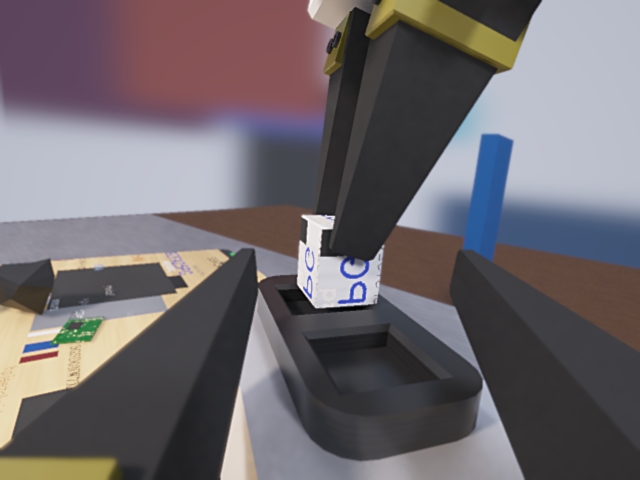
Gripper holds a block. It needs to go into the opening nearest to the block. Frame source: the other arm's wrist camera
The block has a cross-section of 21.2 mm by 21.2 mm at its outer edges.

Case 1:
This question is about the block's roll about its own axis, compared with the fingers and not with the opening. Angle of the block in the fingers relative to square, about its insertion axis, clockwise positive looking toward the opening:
-5°
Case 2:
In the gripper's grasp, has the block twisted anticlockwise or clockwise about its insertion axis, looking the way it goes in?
Anticlockwise
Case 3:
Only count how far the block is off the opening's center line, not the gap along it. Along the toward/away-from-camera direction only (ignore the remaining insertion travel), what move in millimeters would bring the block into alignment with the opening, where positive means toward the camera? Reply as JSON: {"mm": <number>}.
{"mm": 1.7}
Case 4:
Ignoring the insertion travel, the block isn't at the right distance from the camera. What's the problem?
It's too far from the camera.
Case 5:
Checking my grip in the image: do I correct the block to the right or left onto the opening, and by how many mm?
Left, 4.9 mm
